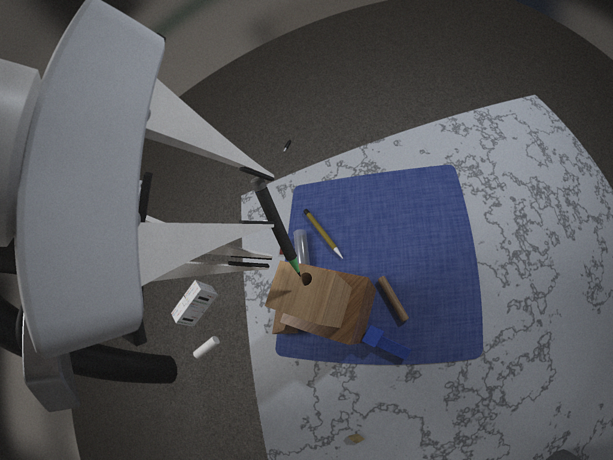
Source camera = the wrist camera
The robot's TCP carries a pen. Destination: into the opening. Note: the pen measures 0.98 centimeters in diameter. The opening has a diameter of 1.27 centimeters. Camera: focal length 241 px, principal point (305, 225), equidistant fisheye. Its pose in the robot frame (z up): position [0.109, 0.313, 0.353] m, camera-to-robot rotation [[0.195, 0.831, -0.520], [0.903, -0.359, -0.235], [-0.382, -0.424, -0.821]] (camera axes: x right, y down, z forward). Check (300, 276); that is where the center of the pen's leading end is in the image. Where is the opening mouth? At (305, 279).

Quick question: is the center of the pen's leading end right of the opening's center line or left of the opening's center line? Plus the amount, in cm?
Left, 0.01 cm
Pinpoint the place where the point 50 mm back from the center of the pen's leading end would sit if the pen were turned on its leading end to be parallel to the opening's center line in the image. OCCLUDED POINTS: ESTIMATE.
(272, 258)
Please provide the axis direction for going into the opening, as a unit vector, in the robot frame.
[0.00, 0.00, -1.00]
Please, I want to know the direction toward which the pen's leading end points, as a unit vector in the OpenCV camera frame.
[0.33, 0.84, 0.43]
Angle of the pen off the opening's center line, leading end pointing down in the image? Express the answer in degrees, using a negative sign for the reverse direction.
33.2
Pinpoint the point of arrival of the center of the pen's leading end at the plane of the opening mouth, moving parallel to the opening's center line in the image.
(305, 279)
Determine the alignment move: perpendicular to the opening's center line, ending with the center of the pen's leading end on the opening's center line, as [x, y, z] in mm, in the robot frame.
[-0.4, 0.2, 0.0]
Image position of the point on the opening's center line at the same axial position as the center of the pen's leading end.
(300, 275)
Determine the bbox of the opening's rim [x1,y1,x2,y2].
[299, 272, 311, 285]
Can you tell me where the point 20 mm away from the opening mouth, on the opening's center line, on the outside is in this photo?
(296, 273)
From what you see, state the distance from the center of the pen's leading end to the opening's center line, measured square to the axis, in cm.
0.04 cm
